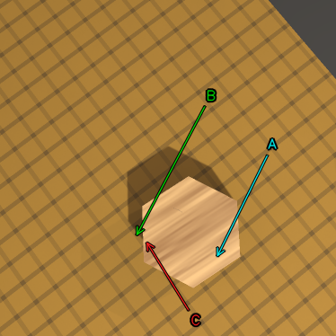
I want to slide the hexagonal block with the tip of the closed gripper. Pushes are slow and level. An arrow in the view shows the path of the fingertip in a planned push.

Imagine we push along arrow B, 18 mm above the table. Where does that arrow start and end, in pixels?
From (204, 106) to (137, 234)

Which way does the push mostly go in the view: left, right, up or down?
down

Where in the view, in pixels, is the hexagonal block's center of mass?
(193, 230)

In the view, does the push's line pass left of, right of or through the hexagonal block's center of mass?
Left of it

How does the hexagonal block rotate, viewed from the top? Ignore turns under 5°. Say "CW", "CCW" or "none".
CCW
